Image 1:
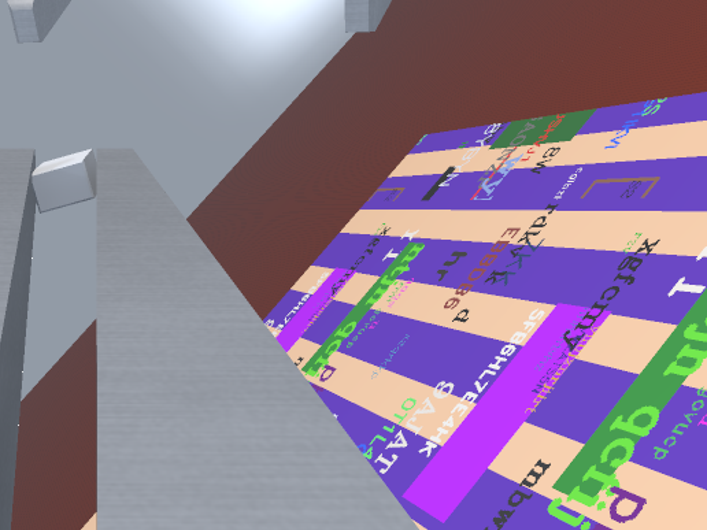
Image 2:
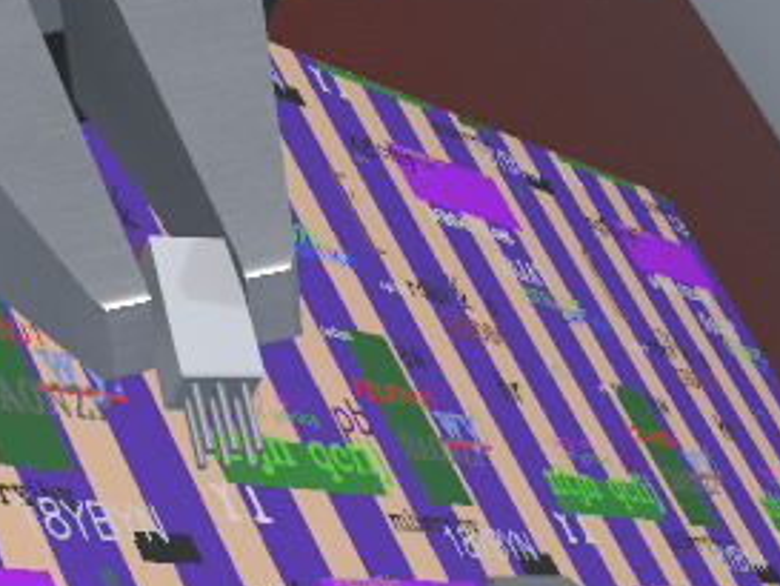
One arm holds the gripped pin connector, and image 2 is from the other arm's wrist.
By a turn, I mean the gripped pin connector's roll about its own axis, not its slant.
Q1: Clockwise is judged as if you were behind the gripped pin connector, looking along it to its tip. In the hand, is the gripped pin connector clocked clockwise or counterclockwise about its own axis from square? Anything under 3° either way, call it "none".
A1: Counterclockwise
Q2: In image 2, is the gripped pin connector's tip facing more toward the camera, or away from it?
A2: Toward
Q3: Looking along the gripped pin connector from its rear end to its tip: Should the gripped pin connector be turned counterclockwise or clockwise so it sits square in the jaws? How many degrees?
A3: Clockwise, 16°
